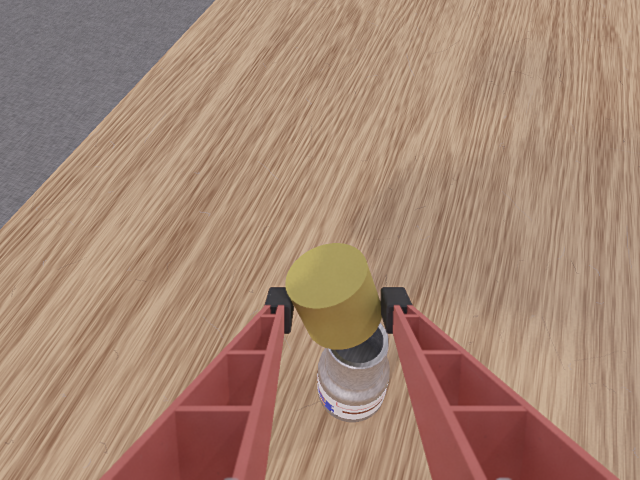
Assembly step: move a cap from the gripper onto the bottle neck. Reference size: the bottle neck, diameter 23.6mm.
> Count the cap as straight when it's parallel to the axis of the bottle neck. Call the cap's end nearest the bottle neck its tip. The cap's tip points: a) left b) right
b
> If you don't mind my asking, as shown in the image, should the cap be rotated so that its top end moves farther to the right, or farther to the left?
Its top end should move 18° farther to the right.
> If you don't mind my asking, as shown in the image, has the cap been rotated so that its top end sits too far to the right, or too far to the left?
Its top end sits 18° too far to the left.
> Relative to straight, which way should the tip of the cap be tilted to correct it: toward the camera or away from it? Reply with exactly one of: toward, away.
away
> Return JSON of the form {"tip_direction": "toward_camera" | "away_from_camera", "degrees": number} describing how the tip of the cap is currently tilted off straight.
{"tip_direction": "toward_camera", "degrees": 5}
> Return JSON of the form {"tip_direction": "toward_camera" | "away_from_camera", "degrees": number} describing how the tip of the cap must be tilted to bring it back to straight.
{"tip_direction": "away_from_camera", "degrees": 5}
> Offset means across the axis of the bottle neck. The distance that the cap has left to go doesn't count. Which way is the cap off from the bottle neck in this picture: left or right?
left
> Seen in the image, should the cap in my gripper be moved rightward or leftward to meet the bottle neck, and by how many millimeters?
Rightward, 6 mm
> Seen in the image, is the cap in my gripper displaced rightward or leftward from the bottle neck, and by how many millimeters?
Leftward, 6 mm
